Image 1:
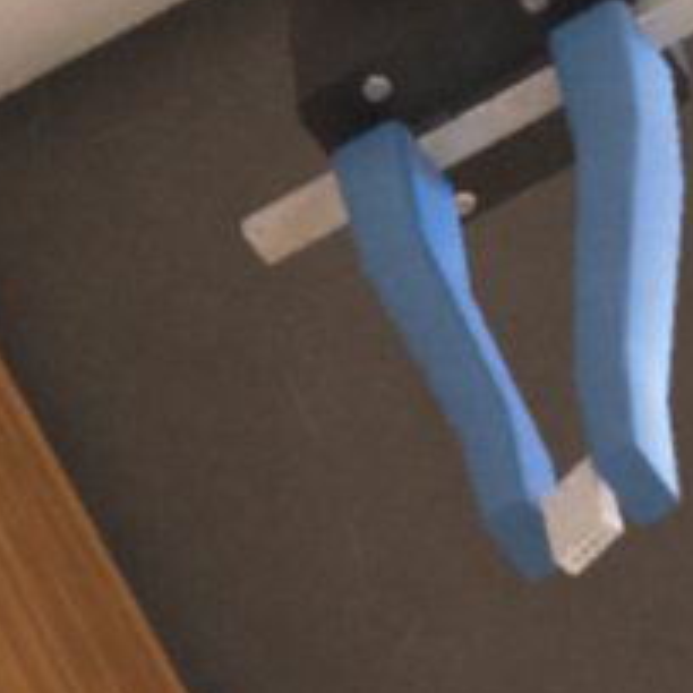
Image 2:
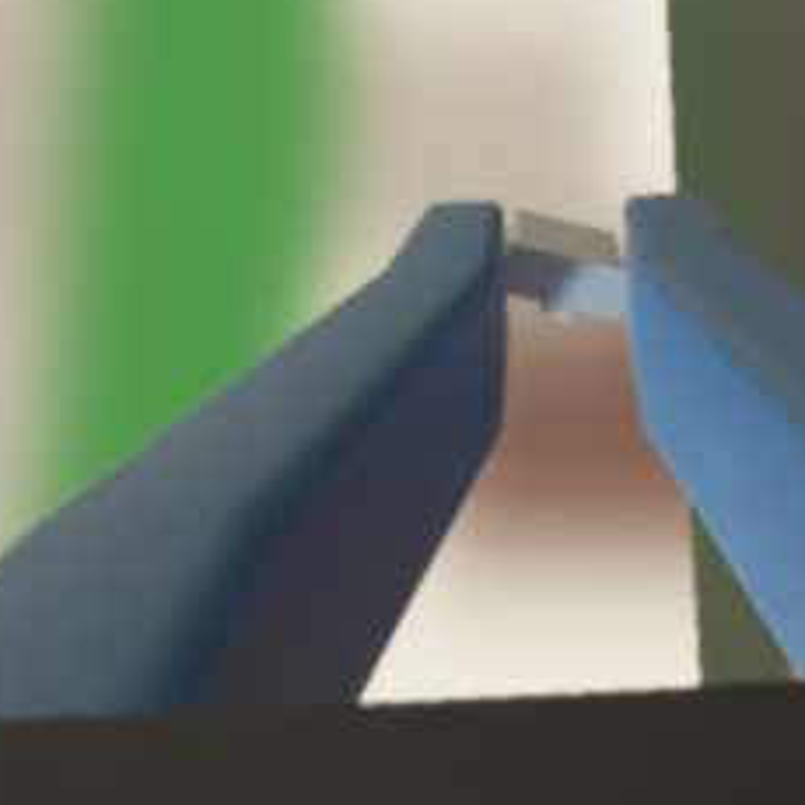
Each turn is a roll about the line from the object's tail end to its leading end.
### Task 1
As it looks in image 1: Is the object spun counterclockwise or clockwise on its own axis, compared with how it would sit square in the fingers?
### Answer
counterclockwise

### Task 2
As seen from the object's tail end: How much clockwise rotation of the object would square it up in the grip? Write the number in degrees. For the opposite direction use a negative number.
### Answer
-17

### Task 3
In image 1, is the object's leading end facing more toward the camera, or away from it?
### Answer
toward

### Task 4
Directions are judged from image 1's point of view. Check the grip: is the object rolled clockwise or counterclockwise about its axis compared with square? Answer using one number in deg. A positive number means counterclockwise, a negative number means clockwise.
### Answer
17
